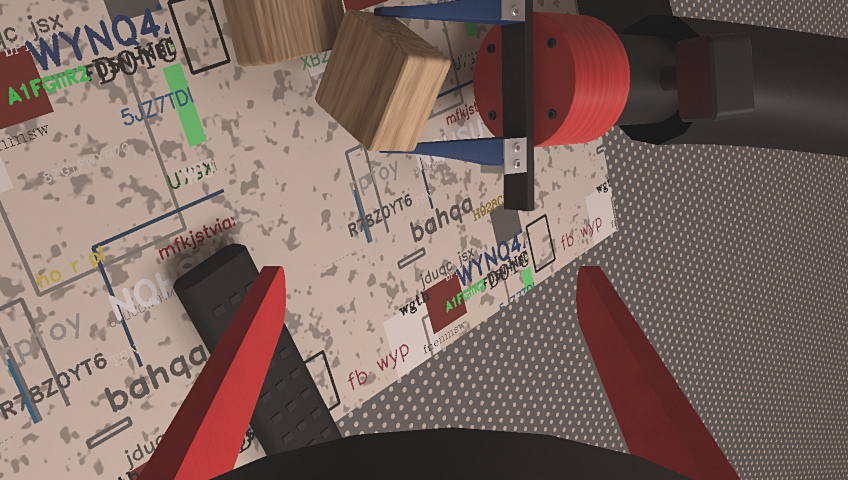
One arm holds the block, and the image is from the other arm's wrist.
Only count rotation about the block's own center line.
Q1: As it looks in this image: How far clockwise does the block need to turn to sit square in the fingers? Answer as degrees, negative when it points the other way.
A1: -31
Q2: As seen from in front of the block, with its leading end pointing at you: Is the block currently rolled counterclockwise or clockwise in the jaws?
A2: clockwise
